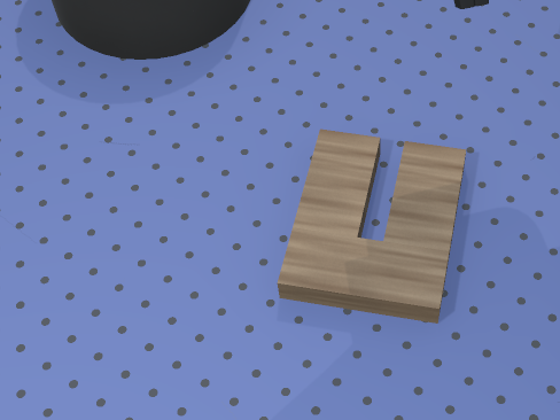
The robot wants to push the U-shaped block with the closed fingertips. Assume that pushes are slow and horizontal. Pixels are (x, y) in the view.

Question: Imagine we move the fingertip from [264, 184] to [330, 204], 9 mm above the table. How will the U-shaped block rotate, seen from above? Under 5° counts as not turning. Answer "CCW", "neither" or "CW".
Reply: neither
